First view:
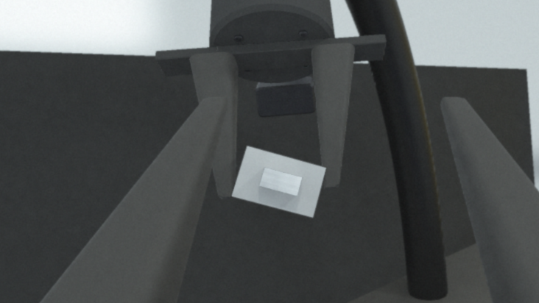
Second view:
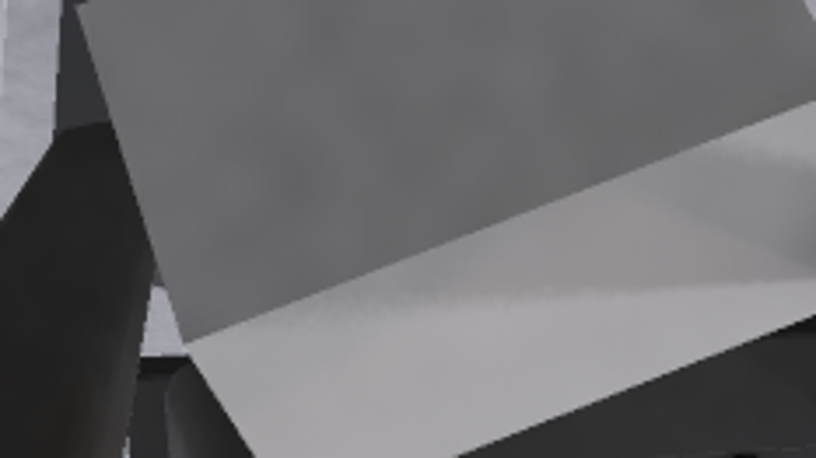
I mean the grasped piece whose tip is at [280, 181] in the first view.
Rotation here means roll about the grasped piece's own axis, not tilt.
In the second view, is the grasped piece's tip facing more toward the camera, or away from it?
Away
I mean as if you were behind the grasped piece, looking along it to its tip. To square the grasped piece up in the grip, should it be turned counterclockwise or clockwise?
Clockwise
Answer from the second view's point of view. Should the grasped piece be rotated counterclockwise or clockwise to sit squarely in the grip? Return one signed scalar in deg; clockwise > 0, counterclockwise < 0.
+20
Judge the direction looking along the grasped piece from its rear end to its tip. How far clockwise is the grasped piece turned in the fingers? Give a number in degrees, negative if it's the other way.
-20
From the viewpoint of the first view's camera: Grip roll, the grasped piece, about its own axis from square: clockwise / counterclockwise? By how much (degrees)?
Clockwise, 20°
